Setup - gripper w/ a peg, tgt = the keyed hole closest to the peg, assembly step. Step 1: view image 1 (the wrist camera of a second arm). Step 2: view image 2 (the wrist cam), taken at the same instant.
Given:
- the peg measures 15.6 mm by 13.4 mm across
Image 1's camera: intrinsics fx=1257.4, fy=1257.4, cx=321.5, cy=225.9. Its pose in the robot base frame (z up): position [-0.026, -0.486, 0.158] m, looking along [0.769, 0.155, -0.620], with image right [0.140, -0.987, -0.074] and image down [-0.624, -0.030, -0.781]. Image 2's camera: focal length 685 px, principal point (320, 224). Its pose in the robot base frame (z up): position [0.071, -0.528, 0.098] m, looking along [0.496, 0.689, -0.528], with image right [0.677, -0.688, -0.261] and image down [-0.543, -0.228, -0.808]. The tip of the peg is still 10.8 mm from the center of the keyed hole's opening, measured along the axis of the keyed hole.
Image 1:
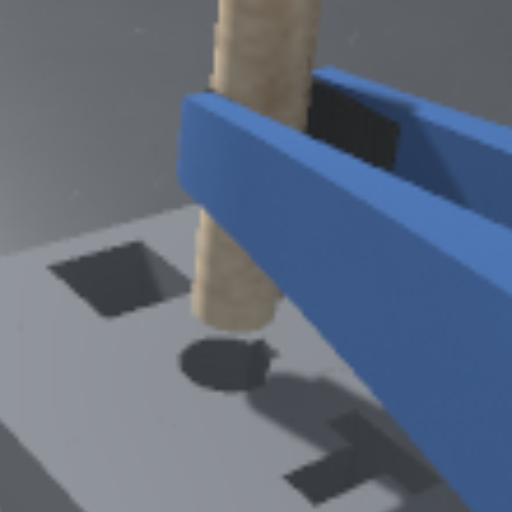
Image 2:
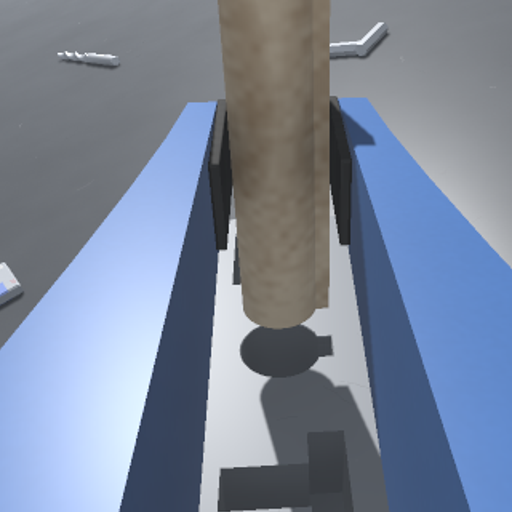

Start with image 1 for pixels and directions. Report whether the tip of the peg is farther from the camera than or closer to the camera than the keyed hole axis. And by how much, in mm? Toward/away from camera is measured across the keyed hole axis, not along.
closer, 0.1 mm

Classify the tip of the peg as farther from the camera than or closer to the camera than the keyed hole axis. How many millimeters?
closer, 0.1 mm

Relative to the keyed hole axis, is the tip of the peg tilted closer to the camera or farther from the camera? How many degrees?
0°

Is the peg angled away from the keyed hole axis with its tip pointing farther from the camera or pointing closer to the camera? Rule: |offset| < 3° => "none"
none

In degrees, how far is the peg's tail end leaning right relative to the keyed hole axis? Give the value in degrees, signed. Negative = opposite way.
0

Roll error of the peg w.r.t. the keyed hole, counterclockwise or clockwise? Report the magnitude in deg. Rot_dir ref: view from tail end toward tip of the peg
0°

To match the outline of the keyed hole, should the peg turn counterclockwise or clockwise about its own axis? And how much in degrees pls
0°

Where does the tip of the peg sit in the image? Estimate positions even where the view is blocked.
(234, 309)

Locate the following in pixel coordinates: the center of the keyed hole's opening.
(226, 363)

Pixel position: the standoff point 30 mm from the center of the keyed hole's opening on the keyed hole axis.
(243, 204)

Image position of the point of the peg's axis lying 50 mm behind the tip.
(266, 13)

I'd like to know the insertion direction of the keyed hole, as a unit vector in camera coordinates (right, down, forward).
[-0.12, 0.87, 0.48]

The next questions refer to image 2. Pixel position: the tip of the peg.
(279, 304)

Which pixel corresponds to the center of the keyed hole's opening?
(280, 348)

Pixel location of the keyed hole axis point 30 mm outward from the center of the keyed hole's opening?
(274, 213)

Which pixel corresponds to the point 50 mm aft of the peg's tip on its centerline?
(267, 30)

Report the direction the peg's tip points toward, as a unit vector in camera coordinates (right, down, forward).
[0.00, 0.85, 0.53]

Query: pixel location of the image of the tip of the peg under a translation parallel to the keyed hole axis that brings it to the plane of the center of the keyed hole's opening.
(281, 348)

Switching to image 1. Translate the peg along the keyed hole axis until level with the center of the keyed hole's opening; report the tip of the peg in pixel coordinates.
(228, 364)
